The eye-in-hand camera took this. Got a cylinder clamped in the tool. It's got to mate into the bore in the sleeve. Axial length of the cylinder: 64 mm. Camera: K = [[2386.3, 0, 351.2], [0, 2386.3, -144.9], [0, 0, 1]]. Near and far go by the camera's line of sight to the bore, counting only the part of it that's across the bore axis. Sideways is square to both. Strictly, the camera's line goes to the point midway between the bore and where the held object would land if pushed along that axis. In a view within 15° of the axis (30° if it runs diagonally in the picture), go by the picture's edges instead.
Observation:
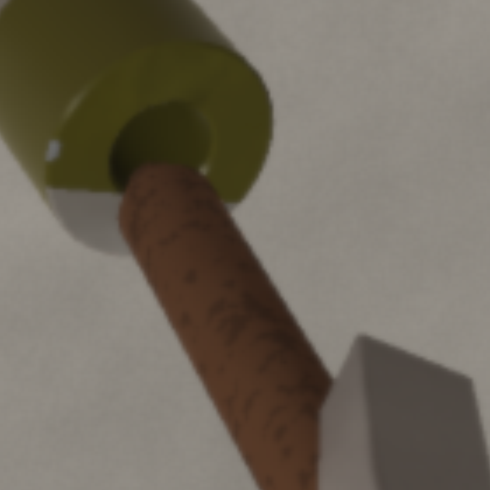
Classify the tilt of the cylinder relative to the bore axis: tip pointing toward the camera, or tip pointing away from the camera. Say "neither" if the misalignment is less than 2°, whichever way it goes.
Away
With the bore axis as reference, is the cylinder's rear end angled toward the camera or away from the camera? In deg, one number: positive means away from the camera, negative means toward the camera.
-6
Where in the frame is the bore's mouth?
(163, 152)
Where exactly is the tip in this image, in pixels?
(150, 180)
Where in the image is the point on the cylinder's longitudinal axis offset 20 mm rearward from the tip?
(219, 299)
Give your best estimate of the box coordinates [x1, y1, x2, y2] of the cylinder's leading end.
[130, 162, 169, 198]
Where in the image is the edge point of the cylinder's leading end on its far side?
(160, 194)
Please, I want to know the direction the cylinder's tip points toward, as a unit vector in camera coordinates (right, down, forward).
[-0.35, -0.37, 0.86]
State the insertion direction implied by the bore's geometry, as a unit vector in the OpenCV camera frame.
[-0.45, -0.40, 0.80]
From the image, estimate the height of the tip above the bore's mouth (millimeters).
3.5
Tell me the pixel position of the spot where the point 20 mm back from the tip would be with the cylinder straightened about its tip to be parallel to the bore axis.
(244, 305)
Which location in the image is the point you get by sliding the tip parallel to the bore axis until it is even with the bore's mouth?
(134, 160)
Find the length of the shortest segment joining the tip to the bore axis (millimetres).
2.8
